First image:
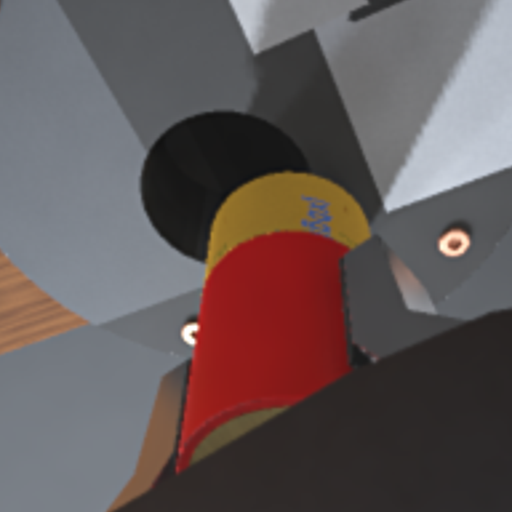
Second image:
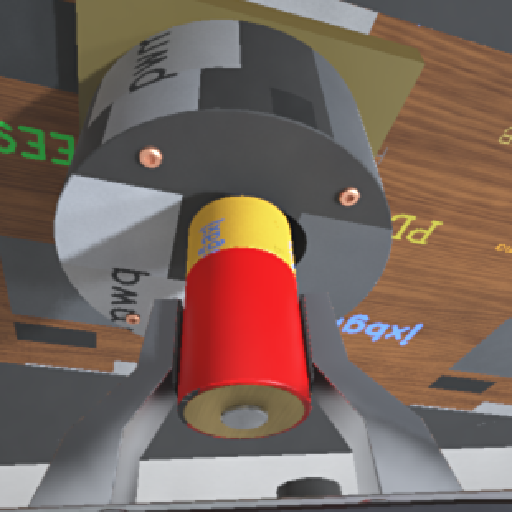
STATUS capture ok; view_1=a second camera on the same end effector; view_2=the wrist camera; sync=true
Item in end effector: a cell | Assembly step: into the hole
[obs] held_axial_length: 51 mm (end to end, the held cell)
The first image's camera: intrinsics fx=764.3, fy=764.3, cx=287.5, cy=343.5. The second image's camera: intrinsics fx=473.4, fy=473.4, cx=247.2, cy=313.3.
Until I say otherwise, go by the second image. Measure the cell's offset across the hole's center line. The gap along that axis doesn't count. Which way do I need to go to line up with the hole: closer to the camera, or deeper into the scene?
Deeper into the scene.
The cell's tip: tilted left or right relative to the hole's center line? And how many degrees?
0°
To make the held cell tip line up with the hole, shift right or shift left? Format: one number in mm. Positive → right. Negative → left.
4.5
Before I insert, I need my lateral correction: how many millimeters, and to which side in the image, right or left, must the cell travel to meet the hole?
4.5 mm, right
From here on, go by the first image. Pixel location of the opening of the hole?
(227, 194)
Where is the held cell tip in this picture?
(290, 244)
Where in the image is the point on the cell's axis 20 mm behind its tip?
(290, 318)
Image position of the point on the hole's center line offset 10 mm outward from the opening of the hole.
(223, 226)
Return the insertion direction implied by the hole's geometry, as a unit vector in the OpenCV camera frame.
[0.00, -0.64, 0.77]
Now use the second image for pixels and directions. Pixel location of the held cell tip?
(239, 235)
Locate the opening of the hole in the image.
(256, 247)
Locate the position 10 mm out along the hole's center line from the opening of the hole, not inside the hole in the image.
(257, 273)
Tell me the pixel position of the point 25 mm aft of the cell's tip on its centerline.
(241, 312)
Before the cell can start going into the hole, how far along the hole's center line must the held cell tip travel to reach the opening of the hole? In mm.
6.4 mm
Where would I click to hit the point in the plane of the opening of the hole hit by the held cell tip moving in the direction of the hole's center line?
(239, 218)
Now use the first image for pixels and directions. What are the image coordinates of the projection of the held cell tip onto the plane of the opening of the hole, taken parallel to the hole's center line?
(290, 223)
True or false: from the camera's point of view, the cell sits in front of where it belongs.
False
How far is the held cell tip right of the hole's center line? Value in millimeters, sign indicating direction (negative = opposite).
10.8
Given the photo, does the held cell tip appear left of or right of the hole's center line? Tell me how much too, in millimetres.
10.8 mm right
